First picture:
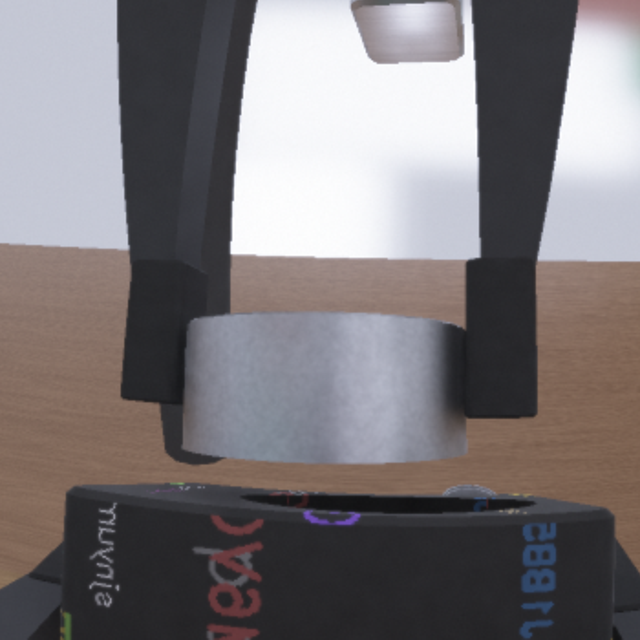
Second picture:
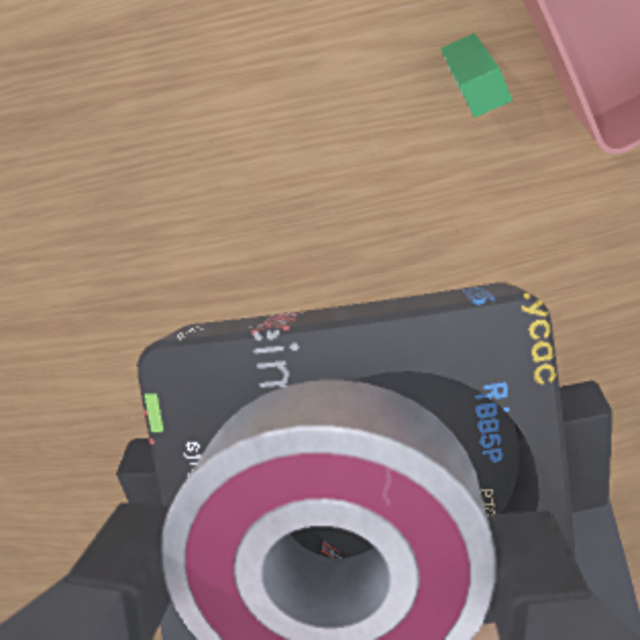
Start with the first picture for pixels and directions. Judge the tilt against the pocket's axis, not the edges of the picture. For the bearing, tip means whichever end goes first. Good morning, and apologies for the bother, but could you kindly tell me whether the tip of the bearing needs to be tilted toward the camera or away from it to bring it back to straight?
Toward
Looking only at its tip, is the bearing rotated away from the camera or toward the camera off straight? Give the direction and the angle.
Away from the camera, 5°
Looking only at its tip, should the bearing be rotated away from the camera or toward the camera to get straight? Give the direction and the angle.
Toward the camera, 5°
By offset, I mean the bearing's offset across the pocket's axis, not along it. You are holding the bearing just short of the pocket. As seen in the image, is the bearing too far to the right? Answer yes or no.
No
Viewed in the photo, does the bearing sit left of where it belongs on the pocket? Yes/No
Yes
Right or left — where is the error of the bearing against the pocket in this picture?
Left
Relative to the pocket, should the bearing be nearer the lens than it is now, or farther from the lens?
Nearer
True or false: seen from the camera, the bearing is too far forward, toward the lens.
False
